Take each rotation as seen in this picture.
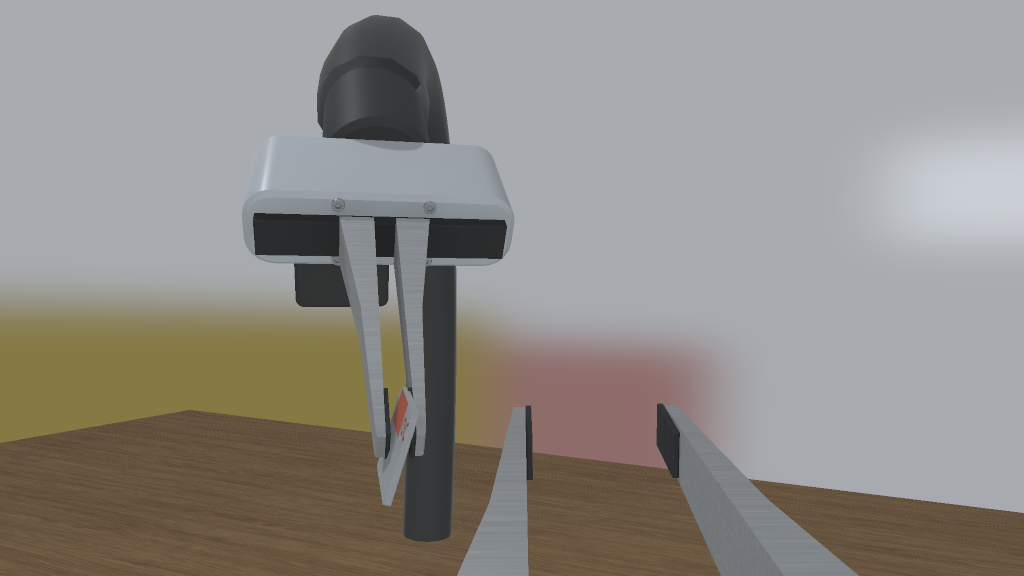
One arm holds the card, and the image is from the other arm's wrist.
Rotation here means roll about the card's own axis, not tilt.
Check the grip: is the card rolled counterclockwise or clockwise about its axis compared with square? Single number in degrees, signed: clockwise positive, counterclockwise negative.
+17

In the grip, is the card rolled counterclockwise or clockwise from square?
Clockwise
